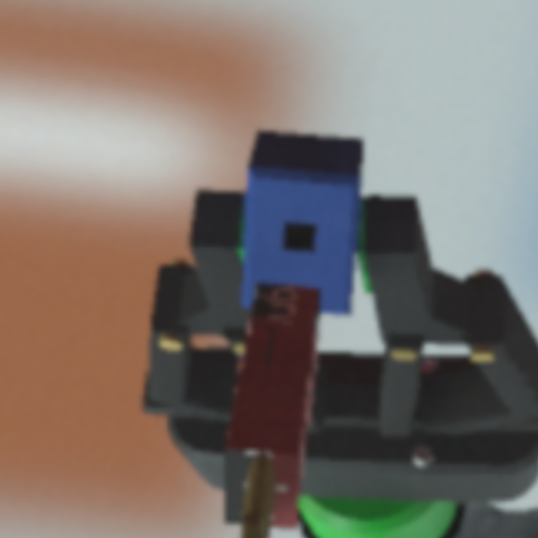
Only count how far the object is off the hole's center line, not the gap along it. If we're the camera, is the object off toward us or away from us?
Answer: toward us

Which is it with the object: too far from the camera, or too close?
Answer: Too close to the camera, 4.4 mm.
